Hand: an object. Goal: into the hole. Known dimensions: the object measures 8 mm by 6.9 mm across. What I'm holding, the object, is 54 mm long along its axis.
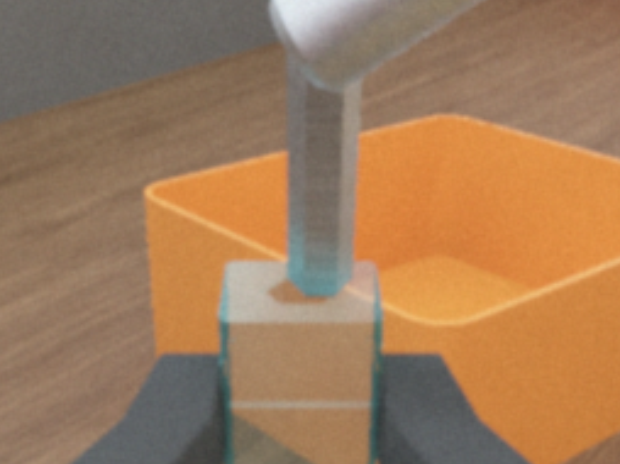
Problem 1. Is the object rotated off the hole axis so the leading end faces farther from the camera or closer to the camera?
Farther
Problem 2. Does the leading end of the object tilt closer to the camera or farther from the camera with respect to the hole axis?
Farther
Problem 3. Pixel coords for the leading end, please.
[319, 281]
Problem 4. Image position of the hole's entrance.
[301, 289]
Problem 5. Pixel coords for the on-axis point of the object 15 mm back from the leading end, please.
[322, 172]
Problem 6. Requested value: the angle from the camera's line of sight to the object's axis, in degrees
55.0
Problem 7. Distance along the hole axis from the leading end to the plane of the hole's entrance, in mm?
1.1 mm
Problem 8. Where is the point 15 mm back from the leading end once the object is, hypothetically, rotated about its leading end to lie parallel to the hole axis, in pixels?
[321, 161]
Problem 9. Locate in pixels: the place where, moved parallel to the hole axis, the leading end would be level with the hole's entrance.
[319, 290]
